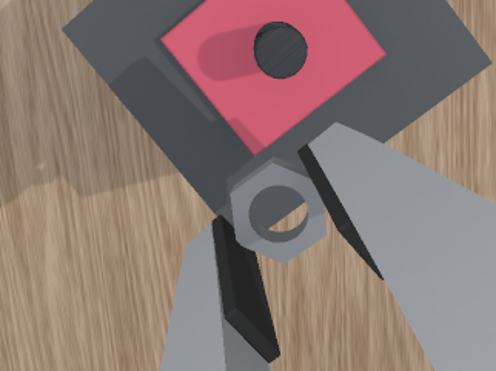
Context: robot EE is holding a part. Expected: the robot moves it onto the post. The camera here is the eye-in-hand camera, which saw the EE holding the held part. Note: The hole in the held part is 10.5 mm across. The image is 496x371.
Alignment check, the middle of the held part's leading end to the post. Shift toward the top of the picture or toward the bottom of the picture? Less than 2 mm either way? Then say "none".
Up
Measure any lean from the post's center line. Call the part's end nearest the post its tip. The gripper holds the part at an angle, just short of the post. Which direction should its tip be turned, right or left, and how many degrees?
Left, 3.8 degrees
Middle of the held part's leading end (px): (279, 204)
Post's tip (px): (281, 52)
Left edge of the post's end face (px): (255, 52)
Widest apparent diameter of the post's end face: 54 px
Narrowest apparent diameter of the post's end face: 51 px
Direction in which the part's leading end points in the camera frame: [0.19, -0.23, 0.95]
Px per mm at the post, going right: 5.5
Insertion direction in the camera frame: [0.13, -0.28, 0.95]
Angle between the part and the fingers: 11.9 degrees
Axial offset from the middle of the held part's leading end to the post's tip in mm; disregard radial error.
Hard to tell from nearly end-on: roughly 0 to 11 mm. A look from the side would settle it.
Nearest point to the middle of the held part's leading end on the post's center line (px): (282, 55)
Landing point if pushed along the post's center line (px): (278, 196)
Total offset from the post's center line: 27.4 mm
